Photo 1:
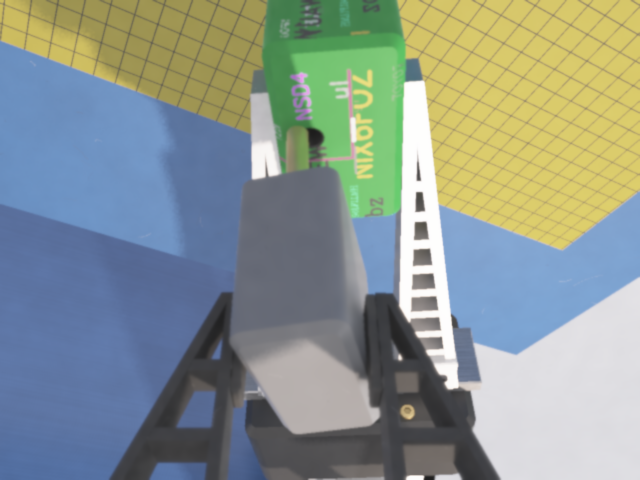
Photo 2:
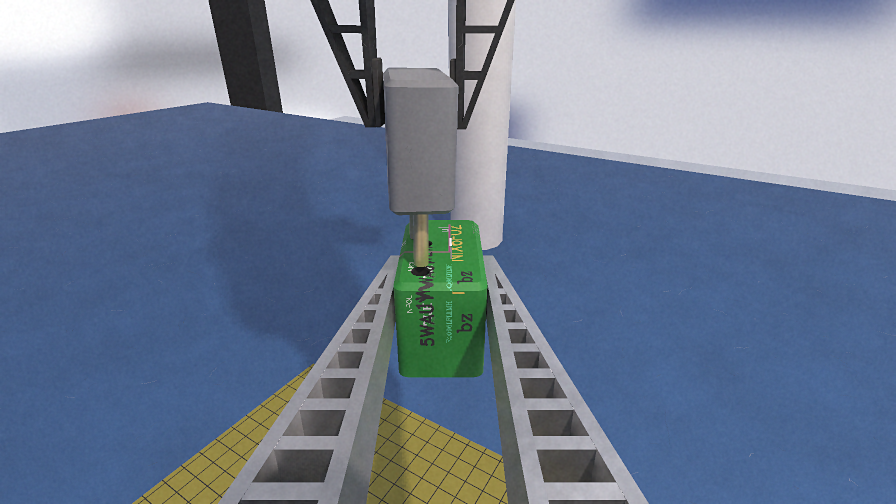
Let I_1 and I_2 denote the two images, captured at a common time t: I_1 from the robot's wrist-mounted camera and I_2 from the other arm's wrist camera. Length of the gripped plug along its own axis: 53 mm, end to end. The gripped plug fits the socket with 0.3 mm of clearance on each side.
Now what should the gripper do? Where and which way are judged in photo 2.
Twist the gripped plug 8 deg clockwise, as seen from its back end. Shift the gripped plug 1.1 mm to the right and 2.5 mm nearer to the camera. Then slide it straight in.
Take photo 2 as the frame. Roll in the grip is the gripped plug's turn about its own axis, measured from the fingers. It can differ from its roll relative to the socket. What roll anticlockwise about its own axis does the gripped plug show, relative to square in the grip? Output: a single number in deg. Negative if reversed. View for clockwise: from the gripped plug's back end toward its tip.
14
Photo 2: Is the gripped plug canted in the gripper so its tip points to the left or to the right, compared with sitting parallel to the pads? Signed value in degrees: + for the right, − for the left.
-1
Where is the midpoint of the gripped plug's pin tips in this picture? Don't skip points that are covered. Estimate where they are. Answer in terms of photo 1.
[308, 165]
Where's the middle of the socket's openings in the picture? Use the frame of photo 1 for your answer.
[314, 171]
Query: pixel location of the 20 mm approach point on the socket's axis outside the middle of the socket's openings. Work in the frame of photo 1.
[314, 240]
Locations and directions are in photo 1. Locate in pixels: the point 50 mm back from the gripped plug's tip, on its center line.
[312, 374]
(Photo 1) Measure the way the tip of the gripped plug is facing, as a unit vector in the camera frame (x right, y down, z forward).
[-0.03, -0.76, 0.65]
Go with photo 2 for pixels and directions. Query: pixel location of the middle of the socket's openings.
[422, 256]
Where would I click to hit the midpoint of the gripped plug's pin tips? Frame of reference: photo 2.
[418, 250]
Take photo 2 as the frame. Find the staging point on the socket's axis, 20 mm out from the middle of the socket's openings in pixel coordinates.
[420, 196]
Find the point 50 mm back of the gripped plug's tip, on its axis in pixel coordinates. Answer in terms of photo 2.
[417, 84]
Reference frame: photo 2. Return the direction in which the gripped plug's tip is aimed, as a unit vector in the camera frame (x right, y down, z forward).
[-0.02, 0.89, 0.45]
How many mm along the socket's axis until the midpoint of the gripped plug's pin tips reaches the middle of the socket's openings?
0.8 mm
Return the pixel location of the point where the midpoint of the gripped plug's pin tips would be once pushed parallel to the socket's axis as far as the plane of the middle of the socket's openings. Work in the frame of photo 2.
[418, 253]
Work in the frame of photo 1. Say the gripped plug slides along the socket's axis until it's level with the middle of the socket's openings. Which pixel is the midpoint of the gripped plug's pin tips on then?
[308, 163]
